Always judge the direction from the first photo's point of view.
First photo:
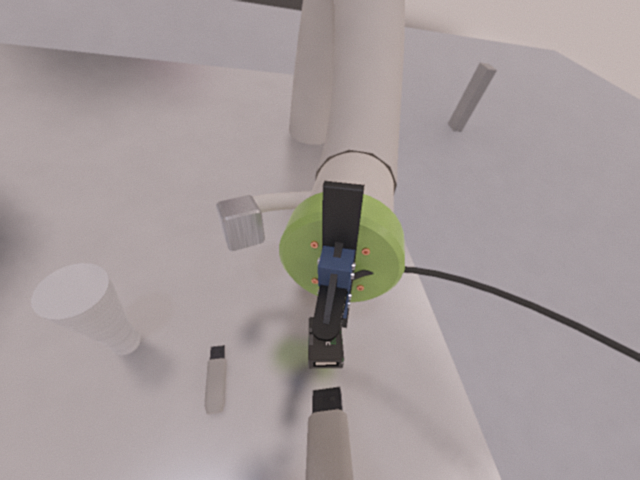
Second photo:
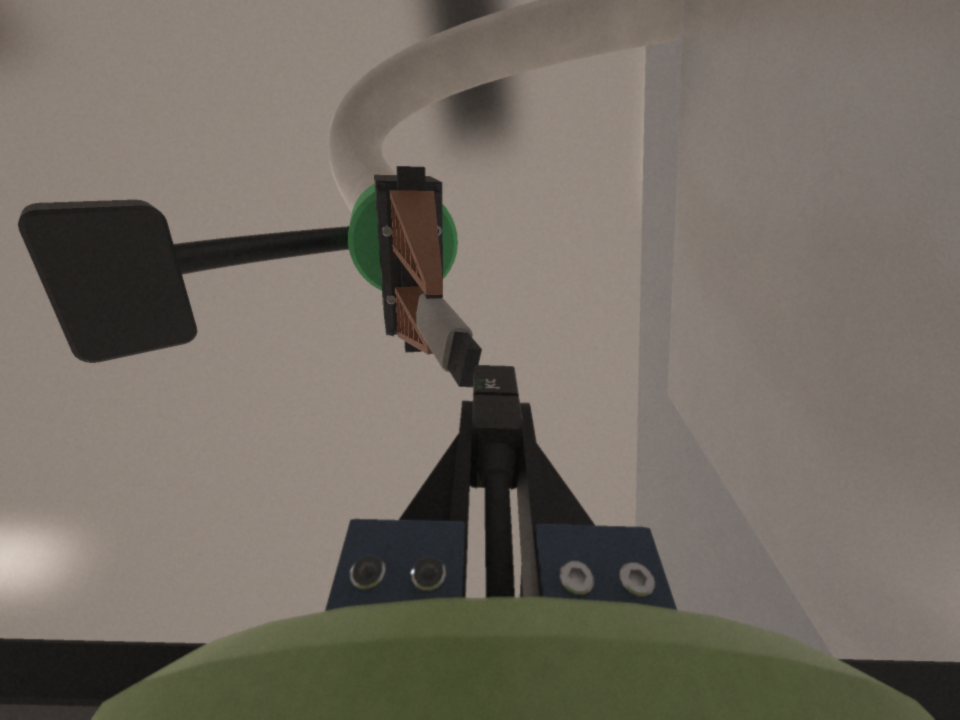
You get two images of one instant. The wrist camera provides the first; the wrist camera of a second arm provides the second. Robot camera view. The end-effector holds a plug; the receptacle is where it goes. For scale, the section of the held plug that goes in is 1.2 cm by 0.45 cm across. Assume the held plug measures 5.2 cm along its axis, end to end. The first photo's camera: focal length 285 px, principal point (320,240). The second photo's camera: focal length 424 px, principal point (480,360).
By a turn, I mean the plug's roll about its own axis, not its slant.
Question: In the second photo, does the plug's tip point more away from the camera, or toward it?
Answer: toward
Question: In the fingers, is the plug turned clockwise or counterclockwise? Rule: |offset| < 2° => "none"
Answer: counterclockwise
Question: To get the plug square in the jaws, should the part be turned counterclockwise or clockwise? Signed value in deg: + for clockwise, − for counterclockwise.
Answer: 11
